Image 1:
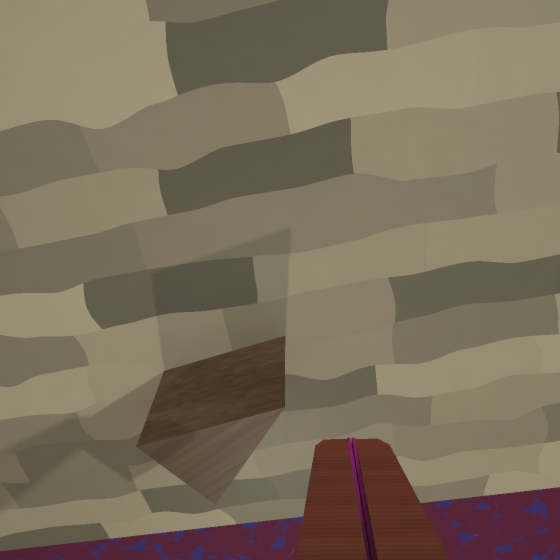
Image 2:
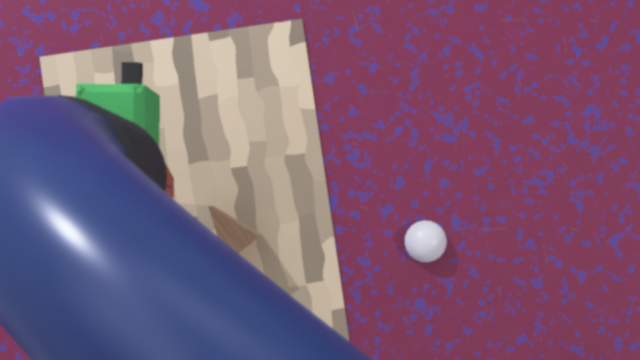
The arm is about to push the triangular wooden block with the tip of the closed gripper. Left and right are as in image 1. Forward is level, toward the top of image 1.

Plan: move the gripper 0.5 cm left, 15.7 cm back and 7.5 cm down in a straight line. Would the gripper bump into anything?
Yes
